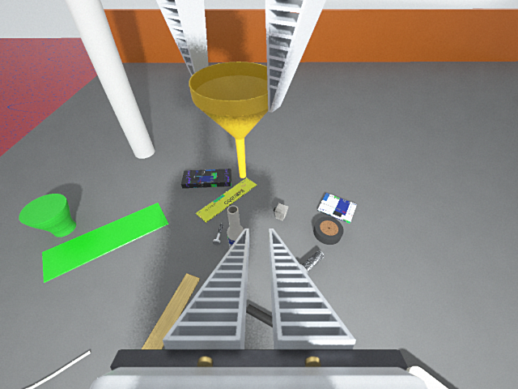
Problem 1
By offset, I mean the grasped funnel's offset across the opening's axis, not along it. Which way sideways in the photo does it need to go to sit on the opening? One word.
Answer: left
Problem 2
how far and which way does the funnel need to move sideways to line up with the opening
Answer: 14.1 mm left
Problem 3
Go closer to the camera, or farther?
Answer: Closer.
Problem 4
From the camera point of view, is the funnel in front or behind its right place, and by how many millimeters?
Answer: Behind, 2.6 mm
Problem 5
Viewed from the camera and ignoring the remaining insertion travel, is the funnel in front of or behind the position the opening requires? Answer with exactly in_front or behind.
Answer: behind
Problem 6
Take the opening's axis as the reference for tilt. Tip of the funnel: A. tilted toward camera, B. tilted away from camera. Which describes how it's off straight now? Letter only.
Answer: B
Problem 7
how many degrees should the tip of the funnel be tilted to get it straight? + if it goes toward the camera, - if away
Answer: +1.9°
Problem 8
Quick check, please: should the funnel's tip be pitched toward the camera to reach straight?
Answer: Yes
